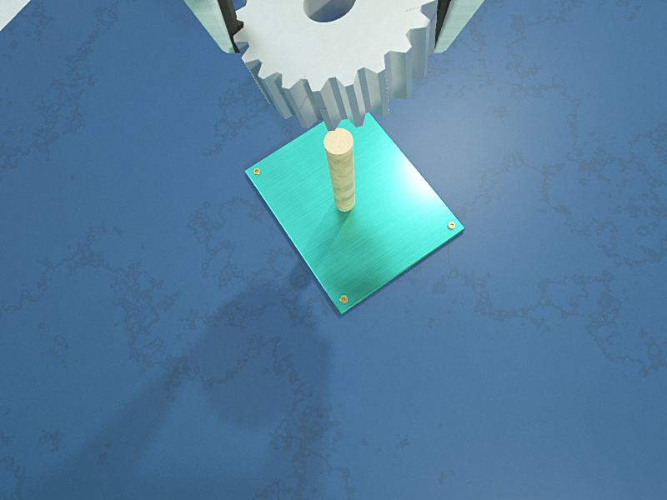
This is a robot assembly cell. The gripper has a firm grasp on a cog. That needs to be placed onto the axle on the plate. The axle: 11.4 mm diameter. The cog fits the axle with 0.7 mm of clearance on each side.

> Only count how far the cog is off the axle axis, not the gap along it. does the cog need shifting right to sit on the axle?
no
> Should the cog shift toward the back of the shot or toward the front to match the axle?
Toward the front
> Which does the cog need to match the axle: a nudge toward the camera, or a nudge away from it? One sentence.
It needs a nudge toward the camera.
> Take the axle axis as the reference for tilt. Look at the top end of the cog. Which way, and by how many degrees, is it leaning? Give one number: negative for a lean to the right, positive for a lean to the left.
+8°
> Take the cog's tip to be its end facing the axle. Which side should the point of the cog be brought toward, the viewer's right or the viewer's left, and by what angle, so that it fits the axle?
The viewer's left, 8°
